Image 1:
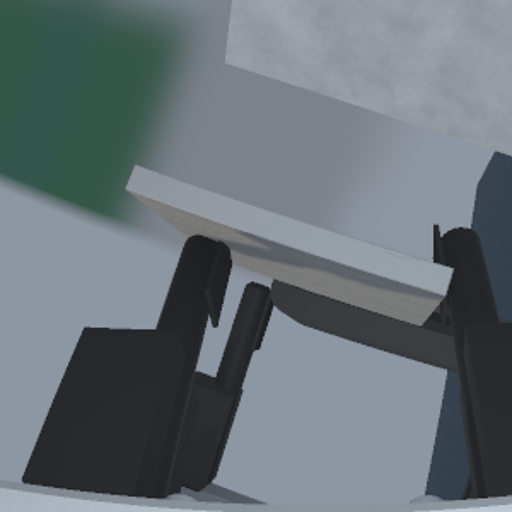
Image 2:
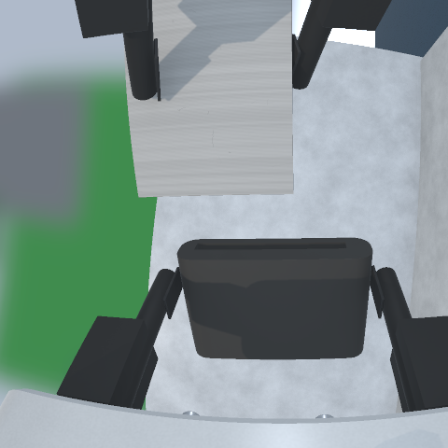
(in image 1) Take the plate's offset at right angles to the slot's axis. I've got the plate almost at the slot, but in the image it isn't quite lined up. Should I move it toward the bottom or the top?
bottom
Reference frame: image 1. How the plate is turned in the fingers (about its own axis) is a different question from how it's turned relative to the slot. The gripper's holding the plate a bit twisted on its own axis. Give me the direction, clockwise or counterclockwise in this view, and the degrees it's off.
Clockwise, 20°
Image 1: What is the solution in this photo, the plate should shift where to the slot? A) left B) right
B
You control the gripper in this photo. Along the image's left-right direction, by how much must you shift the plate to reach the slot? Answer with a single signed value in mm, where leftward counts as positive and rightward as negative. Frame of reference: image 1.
-22.7 mm
